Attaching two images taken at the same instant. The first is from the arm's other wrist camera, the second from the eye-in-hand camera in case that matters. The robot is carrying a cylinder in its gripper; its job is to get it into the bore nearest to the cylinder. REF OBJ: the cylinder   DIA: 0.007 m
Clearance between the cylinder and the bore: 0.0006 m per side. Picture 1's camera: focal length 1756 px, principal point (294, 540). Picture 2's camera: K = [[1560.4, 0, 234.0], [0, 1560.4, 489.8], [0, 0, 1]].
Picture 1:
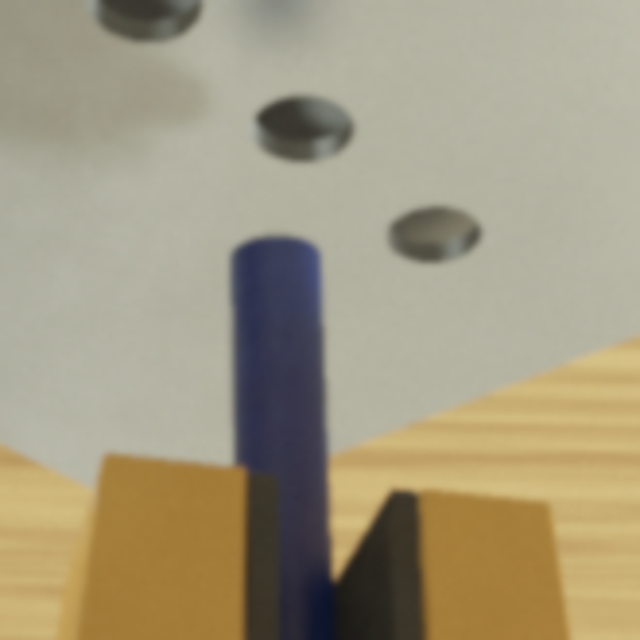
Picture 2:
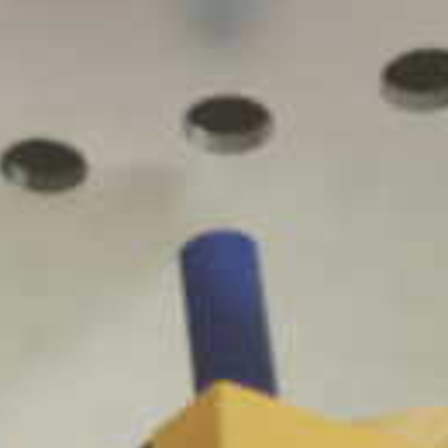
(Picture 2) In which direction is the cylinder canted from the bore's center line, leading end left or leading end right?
Left

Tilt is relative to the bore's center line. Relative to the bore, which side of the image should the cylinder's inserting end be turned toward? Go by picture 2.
Right

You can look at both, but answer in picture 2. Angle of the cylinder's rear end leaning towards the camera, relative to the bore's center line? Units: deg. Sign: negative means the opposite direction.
-0.6

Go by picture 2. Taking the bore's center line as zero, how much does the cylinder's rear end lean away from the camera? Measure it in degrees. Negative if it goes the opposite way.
0.6

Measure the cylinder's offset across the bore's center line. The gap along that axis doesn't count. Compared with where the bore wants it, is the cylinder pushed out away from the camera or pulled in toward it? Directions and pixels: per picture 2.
Pushed out

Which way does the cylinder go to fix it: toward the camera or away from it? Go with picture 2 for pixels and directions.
Toward the camera, 1.9 mm.

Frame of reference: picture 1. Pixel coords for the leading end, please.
(275, 258)

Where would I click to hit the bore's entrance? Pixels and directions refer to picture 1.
(302, 129)

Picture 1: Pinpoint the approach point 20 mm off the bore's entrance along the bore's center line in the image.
(303, 346)

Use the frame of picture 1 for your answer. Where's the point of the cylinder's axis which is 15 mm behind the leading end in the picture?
(280, 441)

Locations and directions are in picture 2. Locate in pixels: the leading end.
(218, 253)

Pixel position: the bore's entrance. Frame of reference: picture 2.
(227, 125)

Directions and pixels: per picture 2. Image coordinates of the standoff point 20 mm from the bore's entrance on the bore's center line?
(227, 317)

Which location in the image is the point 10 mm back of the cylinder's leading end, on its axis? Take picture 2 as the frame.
(231, 353)

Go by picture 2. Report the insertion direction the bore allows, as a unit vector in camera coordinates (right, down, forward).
[0.00, -0.90, 0.44]

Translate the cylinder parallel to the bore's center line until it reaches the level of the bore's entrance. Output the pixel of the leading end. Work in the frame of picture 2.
(219, 139)

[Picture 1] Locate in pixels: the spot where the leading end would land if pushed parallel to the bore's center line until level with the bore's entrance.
(276, 129)
